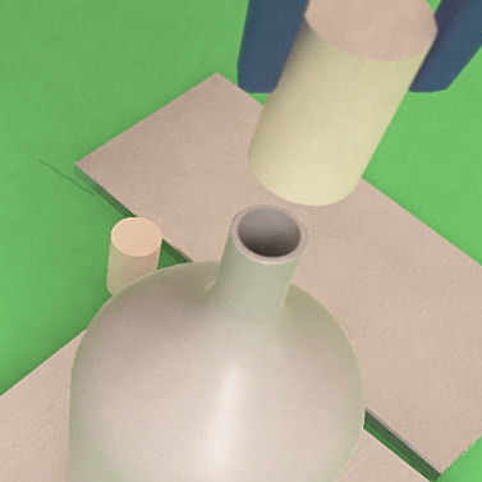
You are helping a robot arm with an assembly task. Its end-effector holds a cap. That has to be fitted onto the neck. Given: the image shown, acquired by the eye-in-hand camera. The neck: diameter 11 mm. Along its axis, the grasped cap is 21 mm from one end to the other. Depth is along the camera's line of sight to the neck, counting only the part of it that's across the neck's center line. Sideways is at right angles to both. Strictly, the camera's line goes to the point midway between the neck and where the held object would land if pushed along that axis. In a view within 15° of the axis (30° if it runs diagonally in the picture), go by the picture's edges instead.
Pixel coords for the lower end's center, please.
[303, 163]
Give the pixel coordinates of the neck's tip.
[268, 232]
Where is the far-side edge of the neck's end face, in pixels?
[278, 205]
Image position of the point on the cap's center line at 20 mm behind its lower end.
[364, 25]
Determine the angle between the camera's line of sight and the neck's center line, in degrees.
44 deg
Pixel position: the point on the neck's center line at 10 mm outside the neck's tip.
[286, 180]
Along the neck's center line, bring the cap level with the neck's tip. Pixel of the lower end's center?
[279, 229]
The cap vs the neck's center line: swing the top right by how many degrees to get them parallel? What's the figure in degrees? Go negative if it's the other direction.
-4
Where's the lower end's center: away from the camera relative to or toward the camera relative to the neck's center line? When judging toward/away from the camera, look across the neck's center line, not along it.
Away
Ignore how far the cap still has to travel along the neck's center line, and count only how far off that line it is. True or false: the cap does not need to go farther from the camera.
True
